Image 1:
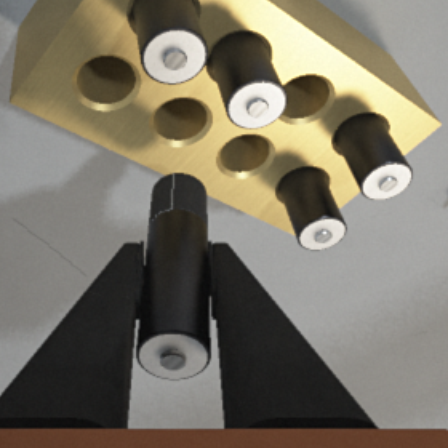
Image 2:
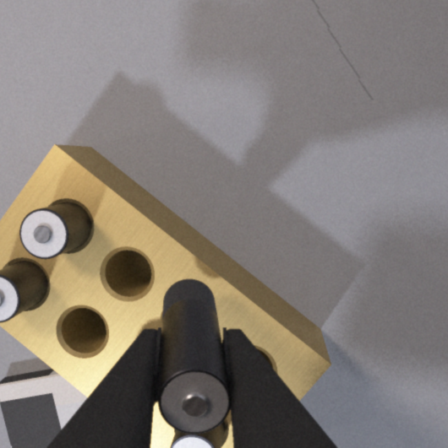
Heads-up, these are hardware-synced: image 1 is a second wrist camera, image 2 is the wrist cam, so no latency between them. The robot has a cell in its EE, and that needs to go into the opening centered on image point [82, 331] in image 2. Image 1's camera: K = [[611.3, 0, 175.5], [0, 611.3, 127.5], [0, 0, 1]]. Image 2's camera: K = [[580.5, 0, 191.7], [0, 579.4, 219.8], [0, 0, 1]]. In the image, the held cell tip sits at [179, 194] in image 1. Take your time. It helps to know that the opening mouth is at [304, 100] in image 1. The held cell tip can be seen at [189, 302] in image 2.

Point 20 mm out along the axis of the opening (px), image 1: [328, 149]
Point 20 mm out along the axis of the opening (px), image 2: [59, 352]
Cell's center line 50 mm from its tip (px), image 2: [194, 402]
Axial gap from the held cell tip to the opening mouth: 16.2 mm
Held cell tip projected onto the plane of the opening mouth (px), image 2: [196, 289]
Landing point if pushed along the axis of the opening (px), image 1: [171, 152]
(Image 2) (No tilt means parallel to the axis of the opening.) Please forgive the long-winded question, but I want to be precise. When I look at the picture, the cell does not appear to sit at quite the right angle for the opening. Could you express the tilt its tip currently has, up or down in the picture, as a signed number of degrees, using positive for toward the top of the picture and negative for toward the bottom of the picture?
+8°
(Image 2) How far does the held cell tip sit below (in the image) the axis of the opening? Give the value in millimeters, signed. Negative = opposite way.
-14.6
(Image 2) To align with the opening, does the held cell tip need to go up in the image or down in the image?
Down
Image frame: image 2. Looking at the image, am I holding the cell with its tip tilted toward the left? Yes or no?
Yes
